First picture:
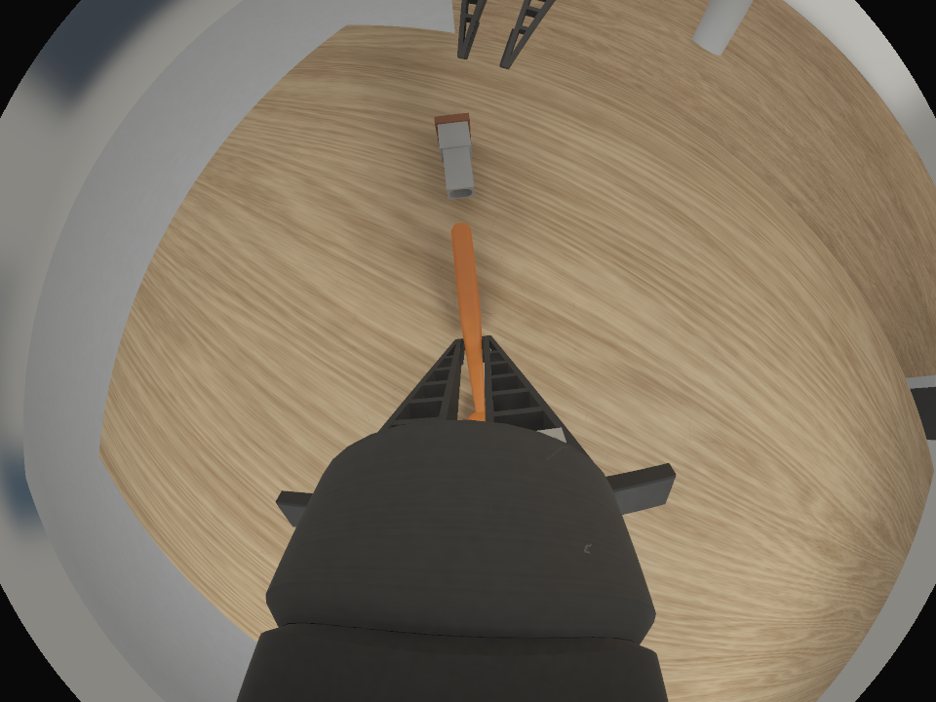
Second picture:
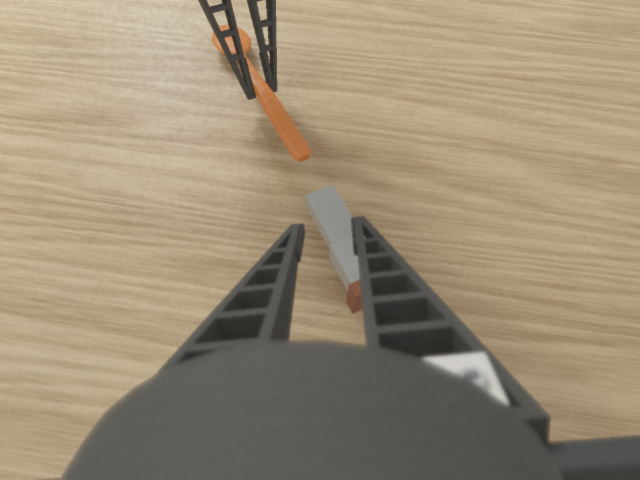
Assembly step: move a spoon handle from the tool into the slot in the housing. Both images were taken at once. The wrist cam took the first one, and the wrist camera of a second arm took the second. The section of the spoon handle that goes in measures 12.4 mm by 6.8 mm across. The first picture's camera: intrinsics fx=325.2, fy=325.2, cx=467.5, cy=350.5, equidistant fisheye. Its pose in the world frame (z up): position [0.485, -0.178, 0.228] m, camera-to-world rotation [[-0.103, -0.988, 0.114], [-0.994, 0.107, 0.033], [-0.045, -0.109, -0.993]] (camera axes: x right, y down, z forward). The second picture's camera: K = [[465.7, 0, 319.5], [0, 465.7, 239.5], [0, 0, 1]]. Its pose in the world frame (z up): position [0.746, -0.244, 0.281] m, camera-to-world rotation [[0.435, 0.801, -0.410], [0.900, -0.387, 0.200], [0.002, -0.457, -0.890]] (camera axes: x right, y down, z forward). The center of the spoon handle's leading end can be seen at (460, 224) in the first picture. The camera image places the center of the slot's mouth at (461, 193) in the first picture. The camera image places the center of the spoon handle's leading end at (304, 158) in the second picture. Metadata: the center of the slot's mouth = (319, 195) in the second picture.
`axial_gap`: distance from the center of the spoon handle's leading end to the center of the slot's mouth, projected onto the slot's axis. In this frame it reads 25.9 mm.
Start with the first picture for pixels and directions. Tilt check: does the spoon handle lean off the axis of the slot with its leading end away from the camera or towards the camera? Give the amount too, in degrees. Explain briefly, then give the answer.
If it were straight, the spoon handle would be seen about 61° from end-on
It's seen about 67° from end-on
Its back end leans 67 - 61 = 6° away from the camera, so its leading end points towards the camera
Answer: 6 degrees towards

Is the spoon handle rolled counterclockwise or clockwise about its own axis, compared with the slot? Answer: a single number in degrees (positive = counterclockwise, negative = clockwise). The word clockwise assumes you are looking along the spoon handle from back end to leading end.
3

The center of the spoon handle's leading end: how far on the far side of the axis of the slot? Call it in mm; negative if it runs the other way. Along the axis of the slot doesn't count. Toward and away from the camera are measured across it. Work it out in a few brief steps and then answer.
The first picture: leading end at (460, 224), slot at (461, 193)
The second picture: leading end at (304, 158), slot at (319, 195)
Let g be the gap along the axis, d the offset away from the first picture's camera, and s the offset to the right in the first picture
s ≈ -2.7 mm
In the first picture it looks 19.2 mm out along the axis: 0.83 g + 0.56 d = 19.2
In the second picture it looks 24.2 mm out along the axis: 0.87 g - 0.47 d + 0.13 s = 24.2
Solving: g = 26.0 mm, d = -4.2 mm
Answer: -4.2

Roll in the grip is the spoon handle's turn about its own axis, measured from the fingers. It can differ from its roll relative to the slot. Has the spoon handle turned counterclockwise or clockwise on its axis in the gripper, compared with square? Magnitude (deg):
0 degrees
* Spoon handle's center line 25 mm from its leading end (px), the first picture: (464, 262)
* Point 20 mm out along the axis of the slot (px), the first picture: (464, 218)
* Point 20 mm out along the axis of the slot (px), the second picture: (305, 170)
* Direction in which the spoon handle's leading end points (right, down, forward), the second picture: [0.43, 0.75, -0.49]
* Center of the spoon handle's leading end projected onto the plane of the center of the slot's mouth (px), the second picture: (323, 190)
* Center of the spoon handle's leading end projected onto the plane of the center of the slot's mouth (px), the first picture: (456, 190)
